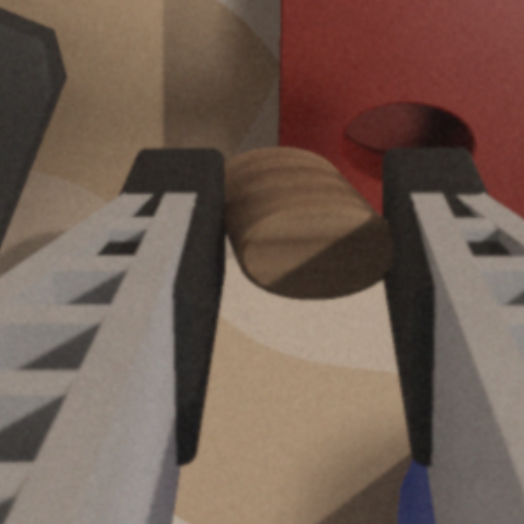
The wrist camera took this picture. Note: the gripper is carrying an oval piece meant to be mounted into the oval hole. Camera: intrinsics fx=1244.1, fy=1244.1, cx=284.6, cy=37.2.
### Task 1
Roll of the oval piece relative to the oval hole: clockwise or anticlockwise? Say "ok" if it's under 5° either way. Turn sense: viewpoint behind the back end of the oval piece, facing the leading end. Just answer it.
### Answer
ok

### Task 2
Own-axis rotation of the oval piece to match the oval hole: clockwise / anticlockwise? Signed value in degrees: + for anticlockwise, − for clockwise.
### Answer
-1

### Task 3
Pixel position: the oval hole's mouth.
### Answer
(407,144)

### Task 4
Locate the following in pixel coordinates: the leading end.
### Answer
(274,184)

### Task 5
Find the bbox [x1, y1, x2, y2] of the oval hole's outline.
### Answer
[341, 104, 473, 185]

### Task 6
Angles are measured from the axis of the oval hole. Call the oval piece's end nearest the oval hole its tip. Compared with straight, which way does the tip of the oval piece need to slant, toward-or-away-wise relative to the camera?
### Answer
Toward the camera

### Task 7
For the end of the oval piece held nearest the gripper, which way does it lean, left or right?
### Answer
right

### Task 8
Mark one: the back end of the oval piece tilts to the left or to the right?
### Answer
right

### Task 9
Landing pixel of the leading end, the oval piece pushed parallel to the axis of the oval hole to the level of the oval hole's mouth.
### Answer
(277,146)

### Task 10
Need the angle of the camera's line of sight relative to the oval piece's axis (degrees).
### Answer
13°

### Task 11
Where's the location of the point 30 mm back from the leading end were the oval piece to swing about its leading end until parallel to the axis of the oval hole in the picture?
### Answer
(267,284)

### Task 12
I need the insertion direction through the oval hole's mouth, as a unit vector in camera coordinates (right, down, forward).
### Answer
[0.01, -0.20, 0.98]

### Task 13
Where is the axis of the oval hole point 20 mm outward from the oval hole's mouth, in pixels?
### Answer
(421,194)

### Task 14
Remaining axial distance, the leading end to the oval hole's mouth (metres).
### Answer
0.0157 m
